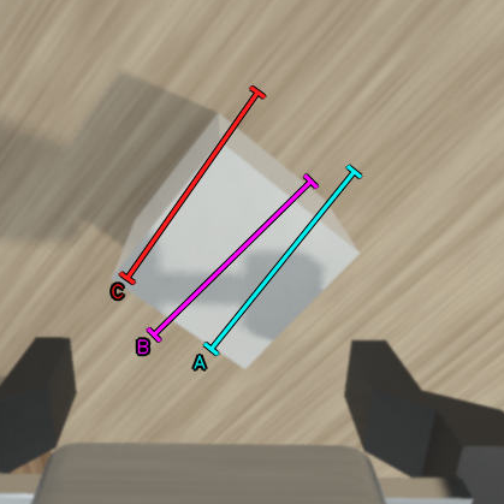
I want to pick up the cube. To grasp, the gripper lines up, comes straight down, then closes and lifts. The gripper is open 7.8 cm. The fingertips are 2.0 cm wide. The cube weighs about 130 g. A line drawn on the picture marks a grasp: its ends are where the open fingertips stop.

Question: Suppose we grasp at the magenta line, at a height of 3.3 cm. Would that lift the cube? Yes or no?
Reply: Yes
